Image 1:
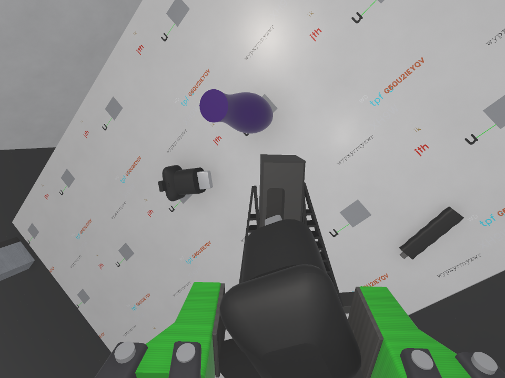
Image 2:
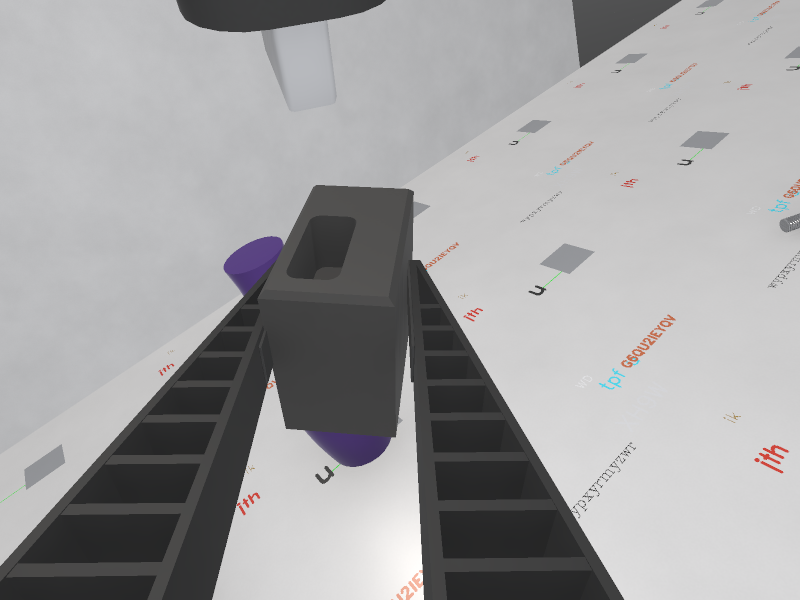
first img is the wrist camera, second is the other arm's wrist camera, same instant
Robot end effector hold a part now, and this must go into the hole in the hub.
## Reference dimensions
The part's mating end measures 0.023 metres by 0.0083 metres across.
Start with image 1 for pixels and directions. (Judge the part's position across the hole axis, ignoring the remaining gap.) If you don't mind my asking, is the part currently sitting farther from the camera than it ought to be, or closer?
farther
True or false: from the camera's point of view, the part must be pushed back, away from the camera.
False
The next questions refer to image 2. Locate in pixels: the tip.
(300, 77)
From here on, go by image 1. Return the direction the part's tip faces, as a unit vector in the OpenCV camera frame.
[0.02, -0.41, 0.91]
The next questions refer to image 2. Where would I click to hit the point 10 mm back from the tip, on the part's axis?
(289, 17)
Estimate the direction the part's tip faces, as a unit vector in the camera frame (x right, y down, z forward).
[0.03, 0.64, 0.77]
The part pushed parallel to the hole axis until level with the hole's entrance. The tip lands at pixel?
(320, 251)
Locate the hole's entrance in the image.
(323, 244)
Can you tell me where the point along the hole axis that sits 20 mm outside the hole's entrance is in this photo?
(314, 160)
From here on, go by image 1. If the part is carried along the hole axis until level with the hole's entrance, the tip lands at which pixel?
(274, 211)
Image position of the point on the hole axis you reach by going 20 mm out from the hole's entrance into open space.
(277, 217)
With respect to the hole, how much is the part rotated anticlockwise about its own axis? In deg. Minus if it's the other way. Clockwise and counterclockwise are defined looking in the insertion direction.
24
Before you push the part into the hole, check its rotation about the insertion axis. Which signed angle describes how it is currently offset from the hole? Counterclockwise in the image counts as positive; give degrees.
+24°
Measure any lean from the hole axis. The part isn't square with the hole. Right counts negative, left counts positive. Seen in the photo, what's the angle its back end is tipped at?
3°
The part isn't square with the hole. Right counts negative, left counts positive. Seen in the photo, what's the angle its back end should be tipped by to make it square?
-3°
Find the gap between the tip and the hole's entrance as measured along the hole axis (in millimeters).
37 mm
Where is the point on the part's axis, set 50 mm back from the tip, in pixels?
(291, 318)
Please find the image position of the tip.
(280, 233)
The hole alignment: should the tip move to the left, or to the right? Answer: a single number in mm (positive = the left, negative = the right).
-1
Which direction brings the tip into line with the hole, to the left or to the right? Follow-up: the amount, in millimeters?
Right, 1 mm
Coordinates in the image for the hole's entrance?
(275, 207)
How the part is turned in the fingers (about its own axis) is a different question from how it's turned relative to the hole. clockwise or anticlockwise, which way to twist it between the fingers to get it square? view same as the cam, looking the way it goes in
clockwise
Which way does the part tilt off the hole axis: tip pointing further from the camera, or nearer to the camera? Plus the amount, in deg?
Nearer, 11°
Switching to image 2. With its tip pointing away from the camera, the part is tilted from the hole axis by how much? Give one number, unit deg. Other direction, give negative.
11
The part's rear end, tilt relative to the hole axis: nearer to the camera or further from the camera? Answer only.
Nearer
